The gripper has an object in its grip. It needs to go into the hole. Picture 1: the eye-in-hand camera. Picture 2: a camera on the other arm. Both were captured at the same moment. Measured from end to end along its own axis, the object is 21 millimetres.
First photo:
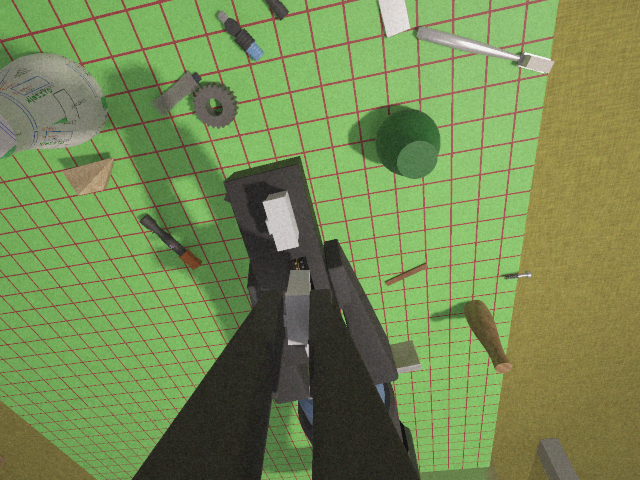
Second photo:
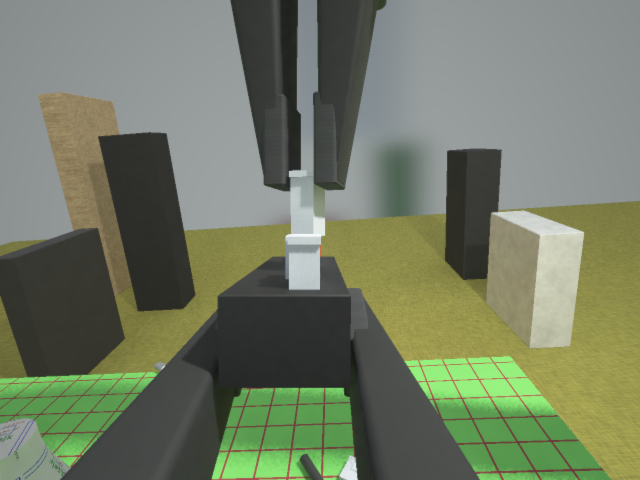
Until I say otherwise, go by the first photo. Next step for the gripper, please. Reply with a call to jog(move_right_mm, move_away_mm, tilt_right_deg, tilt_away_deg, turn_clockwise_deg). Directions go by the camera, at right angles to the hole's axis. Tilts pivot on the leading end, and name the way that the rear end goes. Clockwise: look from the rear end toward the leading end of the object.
jog(0.1, 0.0, 0, 1, -13)
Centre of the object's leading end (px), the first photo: (301, 290)
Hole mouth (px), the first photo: (302, 277)
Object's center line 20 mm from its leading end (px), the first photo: (298, 318)
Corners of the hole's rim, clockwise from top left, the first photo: (287, 260), (305, 256), (316, 293), (298, 297)
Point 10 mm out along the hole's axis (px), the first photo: (301, 288)
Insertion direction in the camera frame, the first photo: [-0.01, -0.36, 0.93]
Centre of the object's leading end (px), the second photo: (308, 236)
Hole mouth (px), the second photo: (309, 269)
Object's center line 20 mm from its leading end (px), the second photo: (308, 178)
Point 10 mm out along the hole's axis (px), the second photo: (309, 240)
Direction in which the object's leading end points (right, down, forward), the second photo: [0.00, 1.00, 0.04]
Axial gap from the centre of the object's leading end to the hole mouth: 11 mm
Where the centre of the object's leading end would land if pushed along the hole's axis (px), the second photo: (309, 269)
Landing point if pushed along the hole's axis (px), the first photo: (301, 277)
